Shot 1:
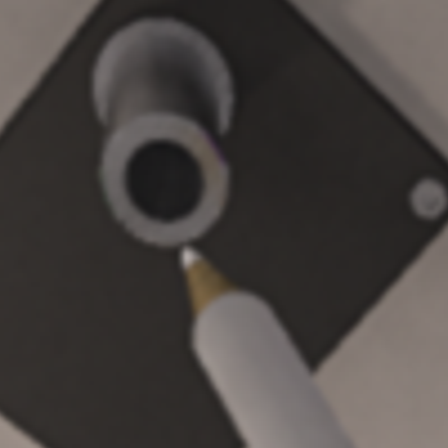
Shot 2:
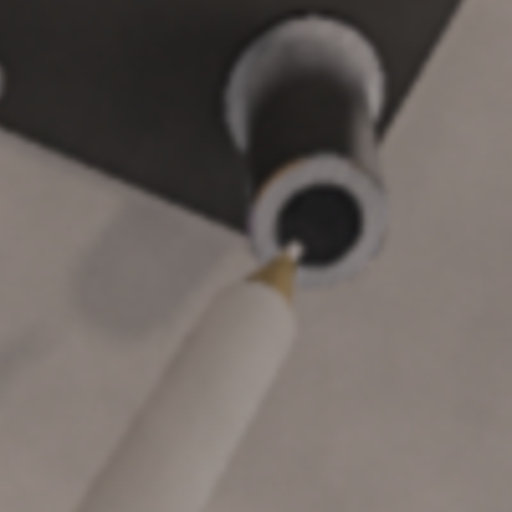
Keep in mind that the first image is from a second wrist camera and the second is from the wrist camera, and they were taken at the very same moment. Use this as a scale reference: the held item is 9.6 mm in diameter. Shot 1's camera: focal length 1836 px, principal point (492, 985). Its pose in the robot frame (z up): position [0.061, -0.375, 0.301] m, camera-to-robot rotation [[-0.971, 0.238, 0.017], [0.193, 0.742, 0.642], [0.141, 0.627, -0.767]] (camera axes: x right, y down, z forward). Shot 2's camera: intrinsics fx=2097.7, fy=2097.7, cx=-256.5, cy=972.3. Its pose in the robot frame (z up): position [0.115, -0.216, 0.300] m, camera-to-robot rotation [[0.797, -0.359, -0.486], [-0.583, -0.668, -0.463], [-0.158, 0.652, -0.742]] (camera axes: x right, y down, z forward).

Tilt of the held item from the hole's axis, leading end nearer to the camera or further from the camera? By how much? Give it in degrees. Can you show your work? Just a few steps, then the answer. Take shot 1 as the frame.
Leading end at (186, 251)
30 mm back along its center line: (252, 364)
If it were straight, that would be at (190, 339)
The difference has a component of 25.6 px further from the camera
At about 9.02 px/mm, that's 25.6 / 9.02 = 2.8 mm
Its back end leans asin(2.8 / 30) = 5° that way, so its leading end points nearer to the camera
Answer: 5° nearer
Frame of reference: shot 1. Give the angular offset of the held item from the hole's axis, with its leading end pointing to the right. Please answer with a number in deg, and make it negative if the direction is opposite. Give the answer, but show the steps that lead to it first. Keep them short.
Leading end at (186, 251)
30 mm back along its center line: (252, 364)
If it were straight, that would be at (190, 339)
The difference has a component of 62.4 px to the right
At about 9.17 px/mm, that's 62.4 / 9.17 = 6.8 mm
Its back end leans asin(6.8 / 30) = 13° that way, so its leading end points to the left
Answer: -13
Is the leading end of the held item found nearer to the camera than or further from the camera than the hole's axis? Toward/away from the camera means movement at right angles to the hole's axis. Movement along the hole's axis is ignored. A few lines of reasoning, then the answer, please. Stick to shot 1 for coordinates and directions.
Shot 1: leading end at (186, 251), hole at (164, 181)
Shot 2: leading end at (294, 248), hole at (318, 226)
Let g be the gap along the axis, d the offset away from shot 1's camera, and s the offset to the right in shot 1
s ≈ 2.5 mm
In shot 1 it looks 7.7 mm out along the axis: 0.27 g + 0.96 d - 0.02 s = 7.7
In shot 2 it looks 1.7 mm out along the axis: 0.37 g - 0.93 d + 0.07 s = 1.7
Solving: g = 14.3 mm, d = 4.1 mm
Answer: further
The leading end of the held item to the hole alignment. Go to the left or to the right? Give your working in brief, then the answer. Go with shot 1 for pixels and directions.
Leading end at (186, 251), hole at (164, 181)
Gap along the axis ≈ 14.3 mm
Pushed straight in, it lands at (185, 215)
Its miss has a component of 20.2 px to the right
Scale that way ≈ 8.0 px/mm
Offset = 20.2 / 8.0 = 2.5 mm
Answer: left
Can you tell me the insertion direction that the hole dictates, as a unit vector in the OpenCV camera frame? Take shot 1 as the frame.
[-0.14, -0.63, 0.77]
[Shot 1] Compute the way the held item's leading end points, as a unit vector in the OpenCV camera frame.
[-0.35, -0.68, 0.65]
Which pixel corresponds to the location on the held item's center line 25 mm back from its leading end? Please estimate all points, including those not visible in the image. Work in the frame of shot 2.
(241, 336)
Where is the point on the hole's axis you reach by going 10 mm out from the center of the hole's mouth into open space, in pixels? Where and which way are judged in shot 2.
(322, 260)
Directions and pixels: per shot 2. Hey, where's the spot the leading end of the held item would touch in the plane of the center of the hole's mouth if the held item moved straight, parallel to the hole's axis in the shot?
(289, 198)
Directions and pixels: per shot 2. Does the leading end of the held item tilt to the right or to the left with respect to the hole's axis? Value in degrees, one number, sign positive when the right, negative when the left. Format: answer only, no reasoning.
14
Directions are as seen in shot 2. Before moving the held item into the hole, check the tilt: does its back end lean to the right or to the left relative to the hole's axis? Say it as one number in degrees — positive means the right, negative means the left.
-14
